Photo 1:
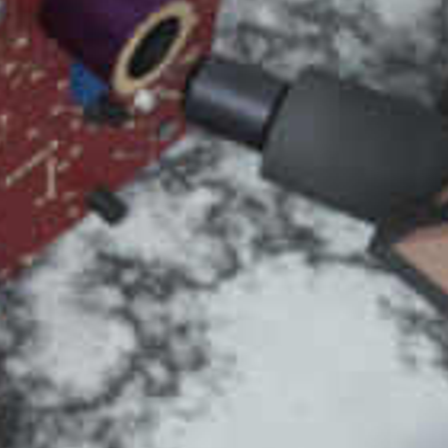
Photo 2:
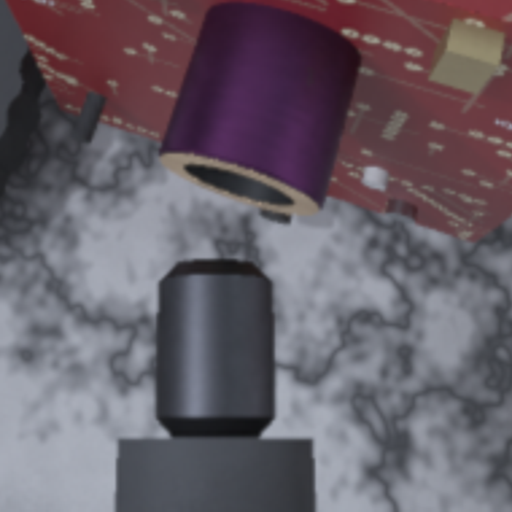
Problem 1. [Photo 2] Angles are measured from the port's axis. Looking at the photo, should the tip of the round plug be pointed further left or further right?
It should be pointed further right.

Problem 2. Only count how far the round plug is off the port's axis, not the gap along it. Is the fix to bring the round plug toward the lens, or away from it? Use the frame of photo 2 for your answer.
Toward the lens, 1.3 mm.

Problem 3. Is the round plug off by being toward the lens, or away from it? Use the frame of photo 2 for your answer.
Away from the lens, 1.3 mm.

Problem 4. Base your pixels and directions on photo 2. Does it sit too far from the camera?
Yes.
